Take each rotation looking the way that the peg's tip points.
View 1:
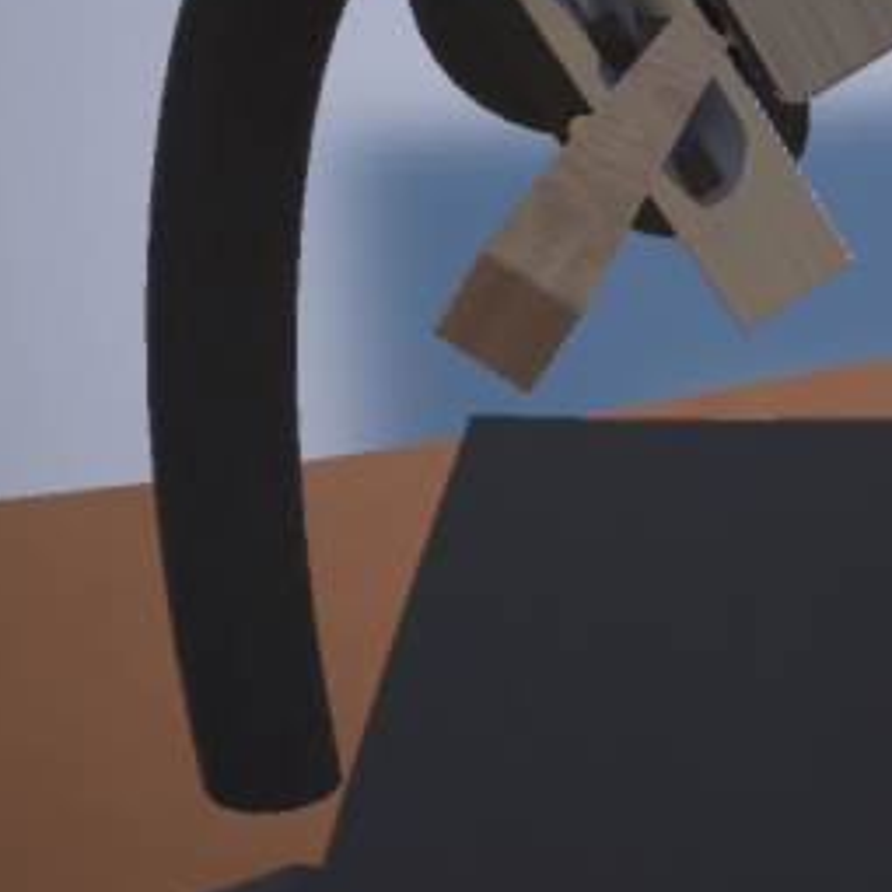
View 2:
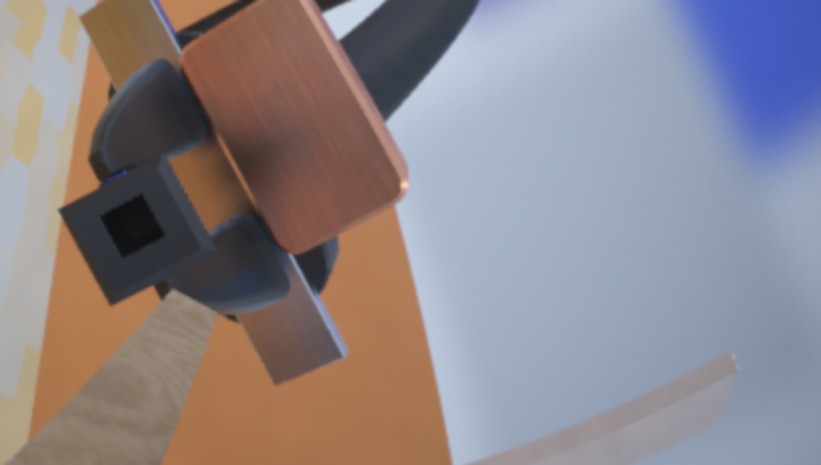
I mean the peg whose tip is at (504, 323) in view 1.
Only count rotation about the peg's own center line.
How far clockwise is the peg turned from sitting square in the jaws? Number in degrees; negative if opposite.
28
